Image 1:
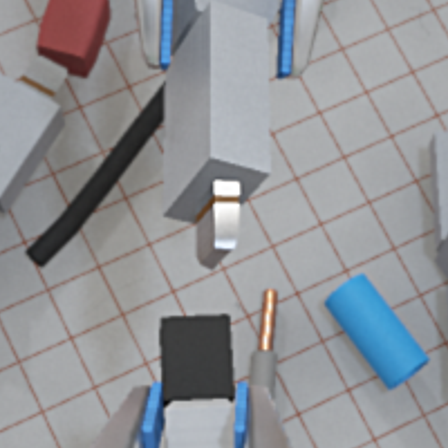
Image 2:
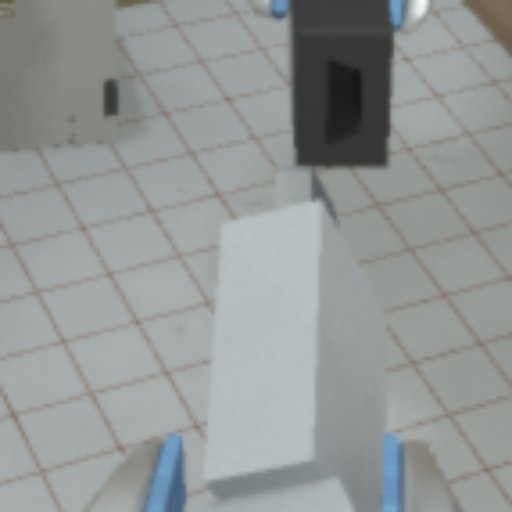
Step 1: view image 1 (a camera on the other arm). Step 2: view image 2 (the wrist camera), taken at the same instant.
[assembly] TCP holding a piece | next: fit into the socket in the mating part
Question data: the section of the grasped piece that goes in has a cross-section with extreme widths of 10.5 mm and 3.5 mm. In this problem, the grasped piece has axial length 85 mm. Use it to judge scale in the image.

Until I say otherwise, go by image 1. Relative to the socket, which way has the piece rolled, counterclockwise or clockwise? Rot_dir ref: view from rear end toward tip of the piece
Counterclockwise

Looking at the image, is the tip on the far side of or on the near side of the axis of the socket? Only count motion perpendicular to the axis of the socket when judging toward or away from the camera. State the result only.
Far side

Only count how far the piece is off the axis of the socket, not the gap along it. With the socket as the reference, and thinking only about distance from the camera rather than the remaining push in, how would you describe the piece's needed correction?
Closer to the camera

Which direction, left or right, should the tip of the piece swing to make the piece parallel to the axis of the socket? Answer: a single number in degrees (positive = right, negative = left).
+3

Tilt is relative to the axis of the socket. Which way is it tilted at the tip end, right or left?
left

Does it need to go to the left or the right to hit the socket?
left

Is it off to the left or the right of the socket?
right

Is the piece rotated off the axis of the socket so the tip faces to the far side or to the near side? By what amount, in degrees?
15° to the near side

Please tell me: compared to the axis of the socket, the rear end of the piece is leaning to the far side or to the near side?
Far side
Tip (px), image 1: (214, 257)
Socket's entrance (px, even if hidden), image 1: (193, 326)
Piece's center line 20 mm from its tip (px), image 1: (215, 153)
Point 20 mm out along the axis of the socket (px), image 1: (185, 202)
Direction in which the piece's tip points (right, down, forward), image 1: [0.02, 0.93, -0.37]
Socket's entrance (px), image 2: (344, 102)
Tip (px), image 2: (310, 187)
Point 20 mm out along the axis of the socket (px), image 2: (356, 203)
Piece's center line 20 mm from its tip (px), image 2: (304, 335)
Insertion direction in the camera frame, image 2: [-0.08, -0.65, 0.76]
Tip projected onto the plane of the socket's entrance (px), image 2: (305, 129)
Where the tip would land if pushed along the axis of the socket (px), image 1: (219, 329)

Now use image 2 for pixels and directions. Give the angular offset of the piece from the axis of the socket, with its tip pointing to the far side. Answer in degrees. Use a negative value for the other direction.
-14

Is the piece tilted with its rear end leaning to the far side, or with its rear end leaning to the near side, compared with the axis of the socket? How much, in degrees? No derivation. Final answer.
14° to the far side
